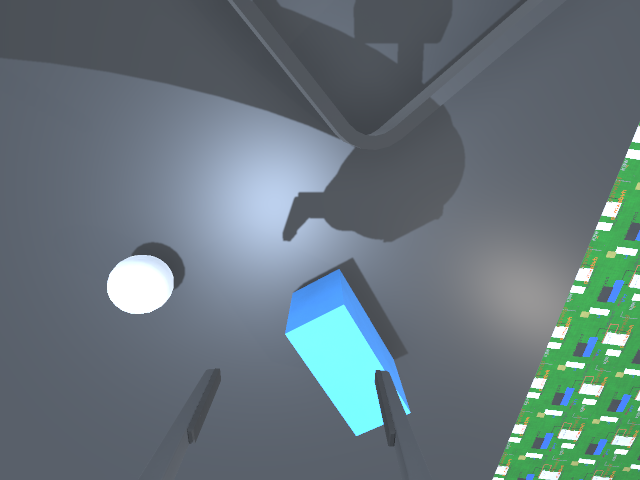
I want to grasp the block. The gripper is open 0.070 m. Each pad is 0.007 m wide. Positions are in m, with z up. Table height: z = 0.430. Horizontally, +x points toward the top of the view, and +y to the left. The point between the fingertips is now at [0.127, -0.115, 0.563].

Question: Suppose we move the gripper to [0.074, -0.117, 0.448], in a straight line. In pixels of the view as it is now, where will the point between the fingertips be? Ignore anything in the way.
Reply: [310, 331]

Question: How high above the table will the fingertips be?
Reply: 0.018 m

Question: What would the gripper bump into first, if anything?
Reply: The block

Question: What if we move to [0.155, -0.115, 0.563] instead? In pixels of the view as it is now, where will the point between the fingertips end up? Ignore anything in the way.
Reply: [296, 320]

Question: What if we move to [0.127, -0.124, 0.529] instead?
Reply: [318, 331]

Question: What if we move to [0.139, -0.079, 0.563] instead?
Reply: [215, 352]

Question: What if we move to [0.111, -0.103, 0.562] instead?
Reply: [272, 402]

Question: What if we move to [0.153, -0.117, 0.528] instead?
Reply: [304, 289]

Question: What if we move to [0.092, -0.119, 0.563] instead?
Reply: [306, 433]

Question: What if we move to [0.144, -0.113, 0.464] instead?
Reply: [304, 260]
